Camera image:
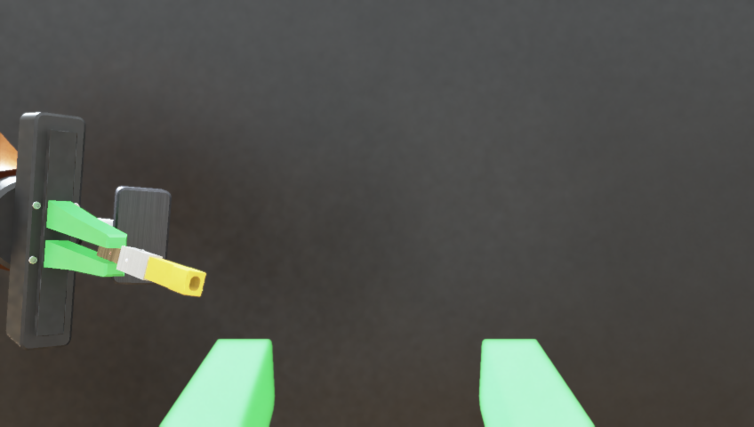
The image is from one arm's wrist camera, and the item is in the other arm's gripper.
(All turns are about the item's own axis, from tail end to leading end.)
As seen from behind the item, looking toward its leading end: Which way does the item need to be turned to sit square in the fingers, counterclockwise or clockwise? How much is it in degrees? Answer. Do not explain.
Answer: Clockwise, 9 deg
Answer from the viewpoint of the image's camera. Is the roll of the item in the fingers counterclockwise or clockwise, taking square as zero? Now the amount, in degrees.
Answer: Clockwise, 9 deg
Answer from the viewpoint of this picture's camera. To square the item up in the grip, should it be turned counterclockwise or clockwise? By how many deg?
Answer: Counterclockwise, 9 deg
